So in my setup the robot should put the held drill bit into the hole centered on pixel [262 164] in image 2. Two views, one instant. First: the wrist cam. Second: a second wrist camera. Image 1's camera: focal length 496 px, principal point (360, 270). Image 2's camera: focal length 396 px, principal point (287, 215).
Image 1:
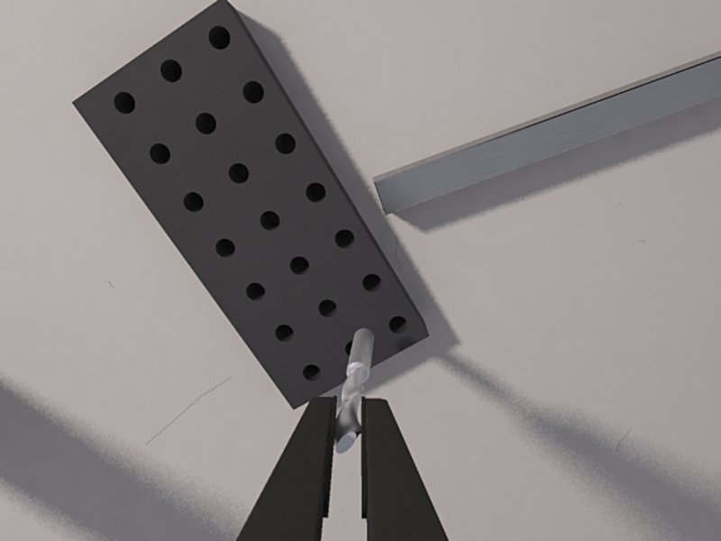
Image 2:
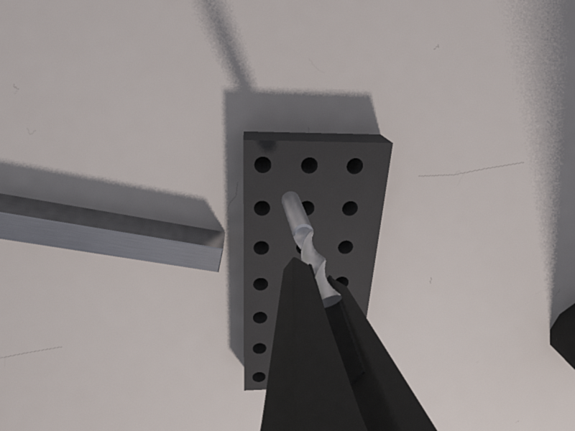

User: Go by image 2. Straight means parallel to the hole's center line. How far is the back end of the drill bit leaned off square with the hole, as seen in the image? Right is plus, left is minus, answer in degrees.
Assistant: 3°

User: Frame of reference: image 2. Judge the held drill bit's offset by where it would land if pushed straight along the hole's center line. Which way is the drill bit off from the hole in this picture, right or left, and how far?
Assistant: Right, 9.7 mm

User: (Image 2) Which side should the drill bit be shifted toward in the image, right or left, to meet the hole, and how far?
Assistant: Left, 9.7 mm

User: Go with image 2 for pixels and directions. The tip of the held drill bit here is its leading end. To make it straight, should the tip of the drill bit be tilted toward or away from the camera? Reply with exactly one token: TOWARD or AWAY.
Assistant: AWAY

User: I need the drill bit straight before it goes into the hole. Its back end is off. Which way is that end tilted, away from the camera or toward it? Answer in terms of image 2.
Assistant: Away from the camera.

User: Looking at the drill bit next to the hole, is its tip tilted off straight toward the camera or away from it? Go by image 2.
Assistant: Its tip is tilted off toward the camera.

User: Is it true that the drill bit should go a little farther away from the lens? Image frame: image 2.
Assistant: No

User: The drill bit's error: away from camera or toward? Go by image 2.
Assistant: Away from the camera.
